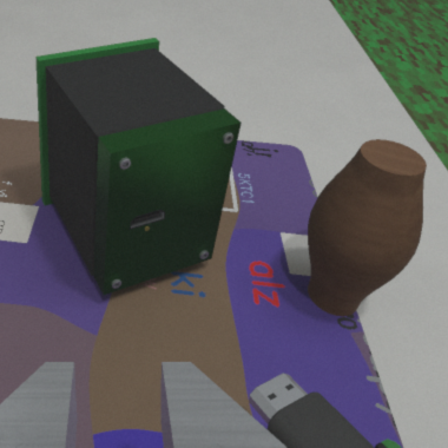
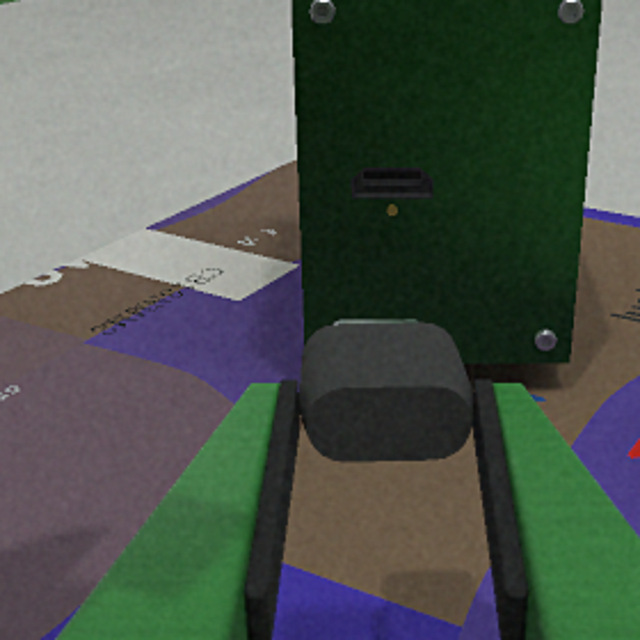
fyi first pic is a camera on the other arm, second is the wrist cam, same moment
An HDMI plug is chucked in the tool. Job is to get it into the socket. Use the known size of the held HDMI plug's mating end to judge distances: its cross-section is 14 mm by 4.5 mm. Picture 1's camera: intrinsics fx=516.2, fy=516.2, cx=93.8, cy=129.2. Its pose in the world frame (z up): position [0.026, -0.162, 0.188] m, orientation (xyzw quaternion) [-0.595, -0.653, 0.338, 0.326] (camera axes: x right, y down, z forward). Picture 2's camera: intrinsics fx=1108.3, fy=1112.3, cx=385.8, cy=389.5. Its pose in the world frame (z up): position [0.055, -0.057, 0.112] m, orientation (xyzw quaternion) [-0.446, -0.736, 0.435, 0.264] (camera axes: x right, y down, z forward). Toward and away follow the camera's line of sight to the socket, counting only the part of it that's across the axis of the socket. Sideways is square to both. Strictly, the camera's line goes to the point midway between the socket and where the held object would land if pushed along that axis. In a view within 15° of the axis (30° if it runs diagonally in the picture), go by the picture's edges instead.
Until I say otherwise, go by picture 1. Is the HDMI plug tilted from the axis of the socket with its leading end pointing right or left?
Left
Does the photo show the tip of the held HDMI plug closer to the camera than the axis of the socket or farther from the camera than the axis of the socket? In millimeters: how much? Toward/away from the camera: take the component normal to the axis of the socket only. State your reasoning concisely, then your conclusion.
Picture 1: leading end at (268, 385), socket at (147, 218)
Picture 2: leading end at (376, 336), socket at (392, 183)
Let g be the gap along the axis, d the offset away from picture 1's camera, and s the offset to the right in picture 1
s ≈ 0.2 mm
In picture 1 it looks 55.9 mm out along the axis: 0.79 g + 0.62 d = 55.9
In picture 2 it looks 19.1 mm out along the axis: 0.31 g + 0.83 d - 0.45 s = 19.1
Solving: g = 74.4 mm, d = -4.7 mm
Final answer: 4.7 mm closer
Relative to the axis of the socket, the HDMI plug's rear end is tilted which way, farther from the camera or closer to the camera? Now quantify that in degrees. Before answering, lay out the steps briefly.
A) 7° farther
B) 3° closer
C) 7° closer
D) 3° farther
If it were straight, the HDMI plug would be seen about 72° from end-on
It's seen about 65° from end-on
Its rear end leans 72 - 65 = 7° closer to the camera, so its leading end points farther from the camera
Final answer: C
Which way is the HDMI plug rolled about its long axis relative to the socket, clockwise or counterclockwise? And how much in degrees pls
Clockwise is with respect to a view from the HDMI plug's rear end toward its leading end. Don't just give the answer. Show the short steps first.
Across its leading end, its midline runs from (248, 395) to (287, 375)
Matched to the socket, that would run from (248, 395) to (287, 375)
So it's rolled about 0°
Final answer: 0°
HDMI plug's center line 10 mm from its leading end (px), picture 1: (295, 414)
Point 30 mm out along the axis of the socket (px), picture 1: (188, 274)
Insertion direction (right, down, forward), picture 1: [-0.39, -0.52, 0.76]
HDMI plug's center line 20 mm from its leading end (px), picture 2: (384, 387)
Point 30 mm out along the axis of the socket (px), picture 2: (393, 241)
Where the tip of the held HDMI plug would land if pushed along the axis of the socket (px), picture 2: (379, 159)
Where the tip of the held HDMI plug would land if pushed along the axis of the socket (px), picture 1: (143, 211)
